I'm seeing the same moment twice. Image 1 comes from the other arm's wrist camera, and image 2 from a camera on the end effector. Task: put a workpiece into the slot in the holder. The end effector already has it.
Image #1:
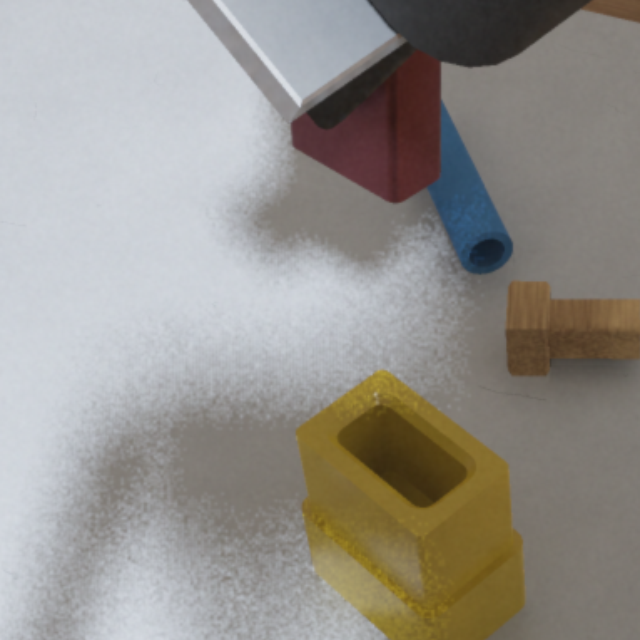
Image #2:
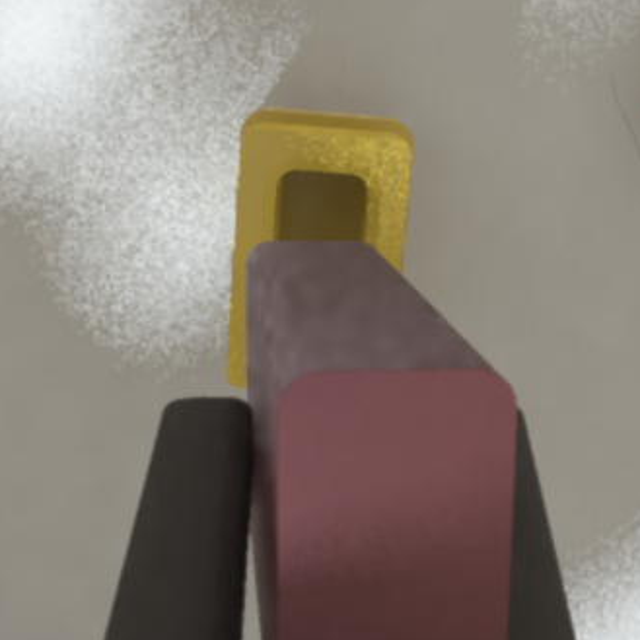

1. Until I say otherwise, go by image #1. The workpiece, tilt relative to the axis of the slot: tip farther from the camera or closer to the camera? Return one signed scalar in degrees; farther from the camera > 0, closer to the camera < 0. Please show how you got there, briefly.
If it were straight, the workpiece would be seen about 51° from end-on
It's seen about 55° from end-on
Its back end leans 55 - 51 = 4° farther from the camera, so its tip points closer to the camera
Answer: -4

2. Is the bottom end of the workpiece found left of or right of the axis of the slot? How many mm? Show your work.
Tip at [365, 159], slot at [400, 448]
Gap along the axis ≈ 77.3 mm
Pushed straight in, it lands at [402, 445]
Its miss has a component of 2.2 px right
Scale that way ≈ 4.79 px/mm
Offset = 2.2 / 4.79 = 0.5 mm
Answer: right, 0.5 mm

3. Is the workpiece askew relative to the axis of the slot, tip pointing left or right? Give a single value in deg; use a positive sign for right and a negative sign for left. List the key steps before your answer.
Tip at [365, 159]
10 mm back along its center line: [363, 111]
If it were straight, that would be at [359, 114]
The difference has a component of 4.6 px right
At about 5.83 px/mm, that's 4.6 / 5.83 = 0.8 mm
Its back end leans asin(0.8 / 10) = 5° that way, so its tip points left
Answer: -5

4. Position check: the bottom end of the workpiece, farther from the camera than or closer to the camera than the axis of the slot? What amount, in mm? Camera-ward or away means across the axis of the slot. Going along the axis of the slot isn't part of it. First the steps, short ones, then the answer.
Tip at [365, 159], slot at [400, 448]
Gap along the axis ≈ 77.3 mm
Pushed straight in, it lands at [402, 445]
Its miss has a component of 3.6 px farther from the camera
Scale that way ≈ 3.66 px/mm
Offset = 3.6 / 3.66 = 1.0 mm
Answer: farther, 1.0 mm
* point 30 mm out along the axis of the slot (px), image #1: [387, 349]
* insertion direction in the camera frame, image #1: [0.08, 0.70, 0.71]
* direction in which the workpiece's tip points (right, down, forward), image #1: [0.01, 0.76, 0.65]
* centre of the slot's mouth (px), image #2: [316, 266]
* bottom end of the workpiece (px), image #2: [313, 385]
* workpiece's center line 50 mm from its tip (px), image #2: [390, 605]
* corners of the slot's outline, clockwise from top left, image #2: [277, 168], [371, 176], [354, 361], [263, 354]
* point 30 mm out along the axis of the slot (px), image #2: [312, 301]
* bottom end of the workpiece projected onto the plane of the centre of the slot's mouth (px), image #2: [323, 264]
